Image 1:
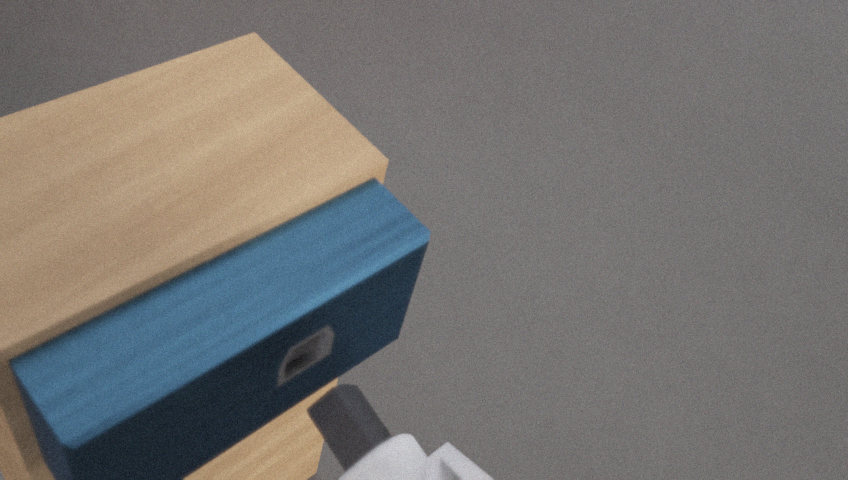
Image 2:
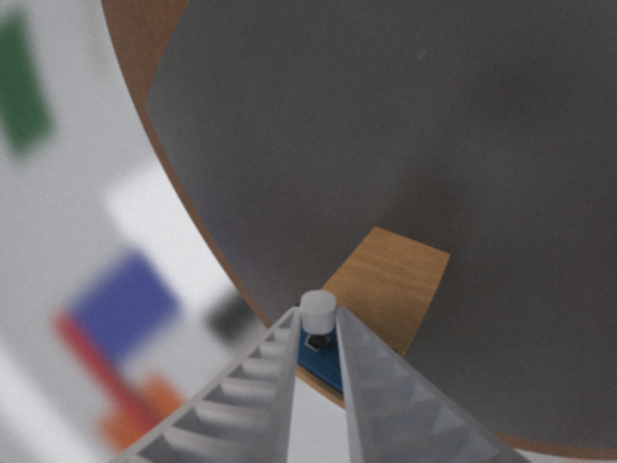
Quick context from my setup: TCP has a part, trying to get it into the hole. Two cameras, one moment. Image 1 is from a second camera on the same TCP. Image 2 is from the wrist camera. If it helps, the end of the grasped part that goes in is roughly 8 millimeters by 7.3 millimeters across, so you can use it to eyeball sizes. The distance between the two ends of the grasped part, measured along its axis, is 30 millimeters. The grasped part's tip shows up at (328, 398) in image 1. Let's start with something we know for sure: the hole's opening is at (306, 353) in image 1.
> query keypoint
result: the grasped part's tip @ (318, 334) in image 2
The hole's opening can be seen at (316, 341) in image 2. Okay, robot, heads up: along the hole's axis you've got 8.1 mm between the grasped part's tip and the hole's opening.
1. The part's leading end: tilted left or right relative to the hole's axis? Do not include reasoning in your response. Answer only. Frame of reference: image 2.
Left
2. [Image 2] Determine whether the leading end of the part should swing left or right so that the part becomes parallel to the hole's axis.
Right
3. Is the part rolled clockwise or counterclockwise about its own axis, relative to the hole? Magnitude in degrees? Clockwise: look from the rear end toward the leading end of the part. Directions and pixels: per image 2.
39° counterclockwise
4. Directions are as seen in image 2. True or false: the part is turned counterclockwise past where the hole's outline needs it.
True
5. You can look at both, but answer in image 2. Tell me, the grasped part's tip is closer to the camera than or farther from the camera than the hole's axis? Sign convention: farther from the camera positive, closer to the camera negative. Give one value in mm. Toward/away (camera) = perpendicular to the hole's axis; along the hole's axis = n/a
-0.5
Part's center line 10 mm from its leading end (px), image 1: (363, 450)
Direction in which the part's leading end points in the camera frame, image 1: [-0.58, -0.73, 0.37]
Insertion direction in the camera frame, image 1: [-0.66, -0.65, 0.39]
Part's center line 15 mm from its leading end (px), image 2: (318, 319)
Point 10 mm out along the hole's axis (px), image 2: (313, 333)
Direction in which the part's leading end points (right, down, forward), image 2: [0.04, 0.77, 0.64]
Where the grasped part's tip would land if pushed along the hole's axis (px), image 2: (320, 340)
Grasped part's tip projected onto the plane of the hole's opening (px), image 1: (298, 362)
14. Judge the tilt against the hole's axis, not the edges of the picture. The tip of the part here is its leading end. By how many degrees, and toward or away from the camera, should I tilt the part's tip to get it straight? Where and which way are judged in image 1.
2 degrees, away from the camera.
